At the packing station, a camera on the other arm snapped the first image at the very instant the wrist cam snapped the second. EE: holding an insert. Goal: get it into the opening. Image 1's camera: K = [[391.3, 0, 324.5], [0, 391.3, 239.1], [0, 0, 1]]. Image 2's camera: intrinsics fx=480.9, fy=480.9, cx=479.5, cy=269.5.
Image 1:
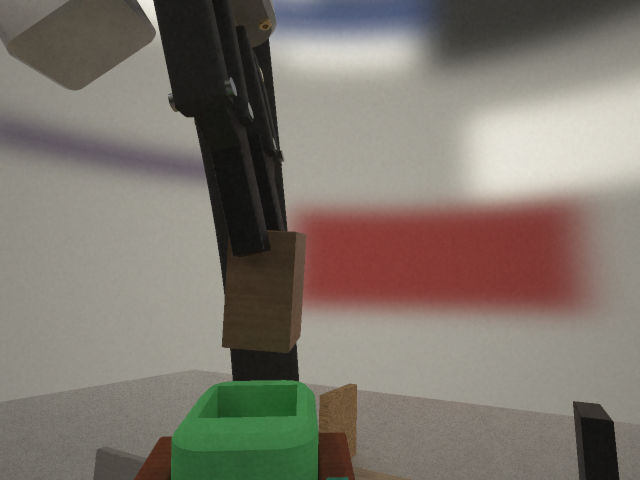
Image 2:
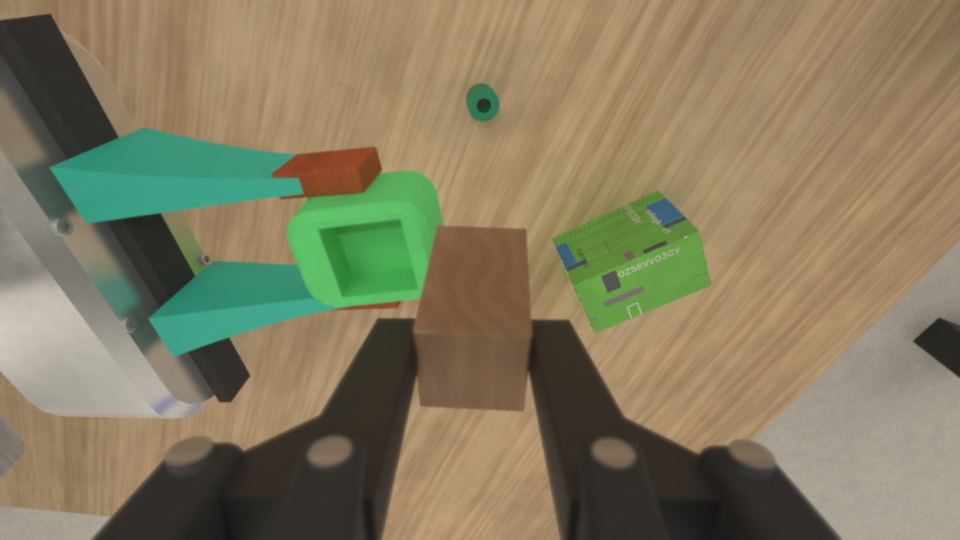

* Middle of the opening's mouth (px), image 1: (253, 399)
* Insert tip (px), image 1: (263, 342)
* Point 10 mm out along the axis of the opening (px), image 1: (253, 357)
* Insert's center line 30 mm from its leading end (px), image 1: (269, 248)
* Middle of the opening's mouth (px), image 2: (369, 260)
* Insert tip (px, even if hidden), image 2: (481, 262)
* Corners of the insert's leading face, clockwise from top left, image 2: (439, 226), (524, 229), (518, 295), (442, 292)
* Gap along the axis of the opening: 7.5 mm
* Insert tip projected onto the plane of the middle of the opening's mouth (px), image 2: (481, 246)
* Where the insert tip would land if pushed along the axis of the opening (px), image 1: (263, 366)
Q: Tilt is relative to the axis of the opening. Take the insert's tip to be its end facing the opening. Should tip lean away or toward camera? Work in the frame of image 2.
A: away
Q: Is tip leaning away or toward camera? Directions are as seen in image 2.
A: toward
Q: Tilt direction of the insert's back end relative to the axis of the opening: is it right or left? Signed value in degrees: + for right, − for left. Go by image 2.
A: -1
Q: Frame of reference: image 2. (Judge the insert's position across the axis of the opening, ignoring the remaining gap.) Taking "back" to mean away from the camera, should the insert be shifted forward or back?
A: back
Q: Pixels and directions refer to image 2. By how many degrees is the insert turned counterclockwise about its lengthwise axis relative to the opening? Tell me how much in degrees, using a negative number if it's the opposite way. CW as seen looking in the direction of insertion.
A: -9
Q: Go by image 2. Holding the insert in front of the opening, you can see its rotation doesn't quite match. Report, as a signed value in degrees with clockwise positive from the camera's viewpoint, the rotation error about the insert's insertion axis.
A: +9 degrees
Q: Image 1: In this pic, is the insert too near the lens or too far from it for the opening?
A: Too far
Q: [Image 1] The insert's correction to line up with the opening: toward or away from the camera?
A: Toward
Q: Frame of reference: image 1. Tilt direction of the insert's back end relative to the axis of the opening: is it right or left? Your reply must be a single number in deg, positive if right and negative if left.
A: 3
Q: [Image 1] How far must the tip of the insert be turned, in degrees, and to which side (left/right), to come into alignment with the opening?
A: 3 degrees, right
